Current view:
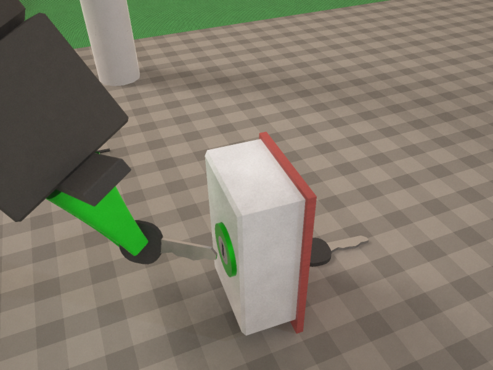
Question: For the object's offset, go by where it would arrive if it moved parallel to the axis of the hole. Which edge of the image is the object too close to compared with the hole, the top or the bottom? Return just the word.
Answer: bottom

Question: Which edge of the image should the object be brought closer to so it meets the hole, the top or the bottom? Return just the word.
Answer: top

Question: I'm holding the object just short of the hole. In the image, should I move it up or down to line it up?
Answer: up

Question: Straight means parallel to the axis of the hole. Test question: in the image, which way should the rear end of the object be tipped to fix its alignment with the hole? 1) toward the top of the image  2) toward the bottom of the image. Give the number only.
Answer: 2

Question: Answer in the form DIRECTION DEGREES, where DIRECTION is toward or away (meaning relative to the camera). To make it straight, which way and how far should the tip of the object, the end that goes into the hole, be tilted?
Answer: away 20

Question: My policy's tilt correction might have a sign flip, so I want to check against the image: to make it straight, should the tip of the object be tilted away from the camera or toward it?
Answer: The tip should be tilted away from the camera.

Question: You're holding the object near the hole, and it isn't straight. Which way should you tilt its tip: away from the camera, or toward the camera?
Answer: away
